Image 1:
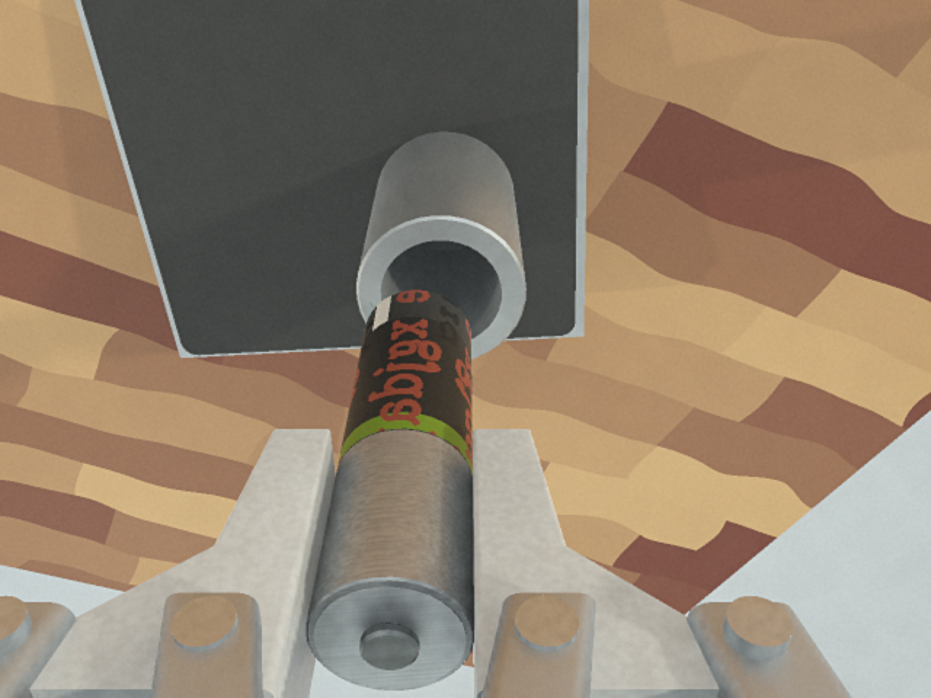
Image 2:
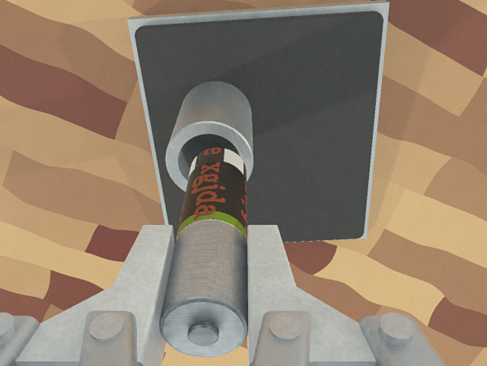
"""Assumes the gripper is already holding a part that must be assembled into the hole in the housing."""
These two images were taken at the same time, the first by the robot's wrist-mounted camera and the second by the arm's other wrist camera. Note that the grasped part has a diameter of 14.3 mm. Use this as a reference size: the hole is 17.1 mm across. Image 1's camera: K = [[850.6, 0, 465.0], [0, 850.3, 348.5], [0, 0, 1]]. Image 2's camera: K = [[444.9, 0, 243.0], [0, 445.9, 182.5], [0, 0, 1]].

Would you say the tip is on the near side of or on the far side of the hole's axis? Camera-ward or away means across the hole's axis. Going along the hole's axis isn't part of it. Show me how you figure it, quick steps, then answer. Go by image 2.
Image 2: tip at (218, 171), hole at (209, 162)
Image 1: tip at (418, 335), hole at (441, 295)
Let g be the gap along the axis, d the offset away from image 2's camera, and s the offset to the right in image 2
s ≈ 2.7 mm
In image 2 it looks 2.0 mm out along the axis: 0.47 g + 0.88 d - 0.02 s = 2.0
In image 1 it looks 5.6 mm out along the axis: 0.49 g - 0.87 d - 0.08 s = 5.6
Solving: g = 8.2 mm, d = -2.1 mm
=> Near side
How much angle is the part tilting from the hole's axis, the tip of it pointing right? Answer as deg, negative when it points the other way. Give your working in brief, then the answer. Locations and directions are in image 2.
Tip at (218, 171)
50 mm back along its center line: (203, 330)
If it were straight, that would be at (202, 325)
The difference has a component of 1.7 px right
At about 6.3 px/mm, that's 1.7 / 6.3 = 0.3 mm
Its tail end leans asin(0.3 / 50) = 0° that way
=> 0
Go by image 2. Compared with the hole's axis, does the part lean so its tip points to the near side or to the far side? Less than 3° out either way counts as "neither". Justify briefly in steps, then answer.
Tip at (218, 171)
50 mm back along its center line: (203, 330)
If it were straight, that would be at (202, 325)
The difference has a component of 5.3 px to the far side
At about 4.4 px/mm, that's 5.3 / 4.4 = 1.2 mm
Its tail end leans asin(1.2 / 50) = 1° that way, so its tip points to the near side
=> neither
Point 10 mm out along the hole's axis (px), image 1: (439, 332)
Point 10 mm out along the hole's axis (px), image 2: (206, 181)
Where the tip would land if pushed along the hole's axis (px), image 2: (220, 157)
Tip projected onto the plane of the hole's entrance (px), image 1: (420, 305)
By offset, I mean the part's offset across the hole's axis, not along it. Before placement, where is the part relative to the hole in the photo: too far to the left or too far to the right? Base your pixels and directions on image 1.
It's too far to the left.
